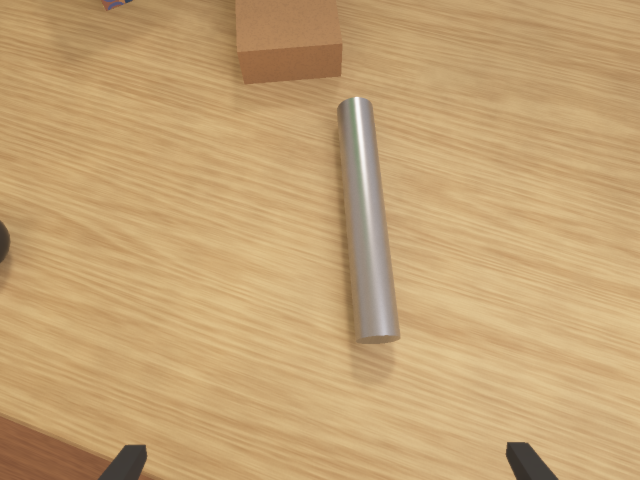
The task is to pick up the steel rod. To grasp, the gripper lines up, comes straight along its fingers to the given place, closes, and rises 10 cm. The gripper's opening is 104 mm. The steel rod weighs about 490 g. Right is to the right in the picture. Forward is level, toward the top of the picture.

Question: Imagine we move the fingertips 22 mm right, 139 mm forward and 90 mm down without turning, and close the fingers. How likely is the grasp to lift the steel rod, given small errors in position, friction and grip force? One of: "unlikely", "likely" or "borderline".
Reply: likely

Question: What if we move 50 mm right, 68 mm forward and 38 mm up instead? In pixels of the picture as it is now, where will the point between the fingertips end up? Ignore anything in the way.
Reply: (510, 177)

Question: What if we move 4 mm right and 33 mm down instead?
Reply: (338, 446)

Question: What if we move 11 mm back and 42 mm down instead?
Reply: (325, 478)

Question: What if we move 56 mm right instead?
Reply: (519, 449)

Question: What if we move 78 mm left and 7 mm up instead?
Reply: (43, 449)

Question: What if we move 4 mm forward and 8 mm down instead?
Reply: (325, 434)
